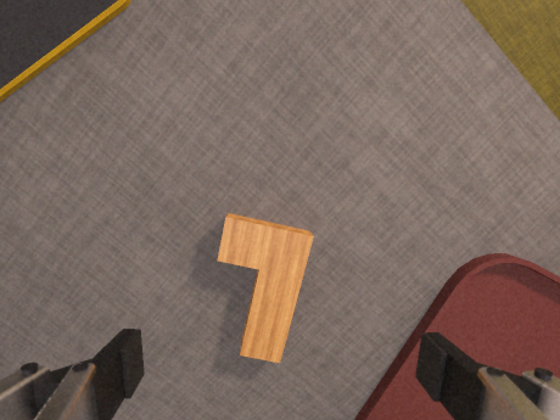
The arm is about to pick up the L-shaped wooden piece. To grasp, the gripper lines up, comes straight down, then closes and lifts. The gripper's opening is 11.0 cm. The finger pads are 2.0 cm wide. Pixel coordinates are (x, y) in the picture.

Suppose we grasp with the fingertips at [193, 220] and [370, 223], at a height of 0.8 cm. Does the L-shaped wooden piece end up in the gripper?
No
